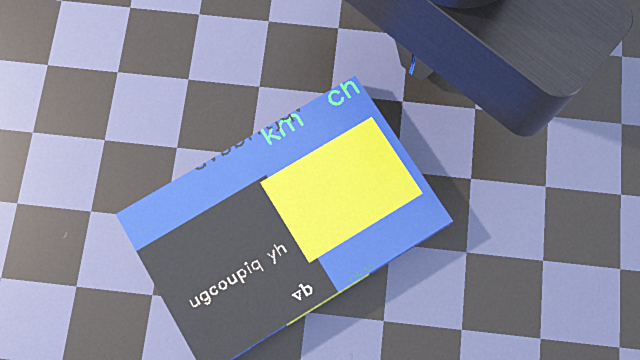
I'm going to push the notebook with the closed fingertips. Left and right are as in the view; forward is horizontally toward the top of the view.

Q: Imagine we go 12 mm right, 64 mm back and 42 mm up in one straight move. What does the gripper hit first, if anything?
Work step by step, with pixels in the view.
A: Path of the gripper's tip: [421, 61] to [470, 165]
Height above the table: 6 mm to 48 mm
Nothing is in the way.
Answer: Nothing
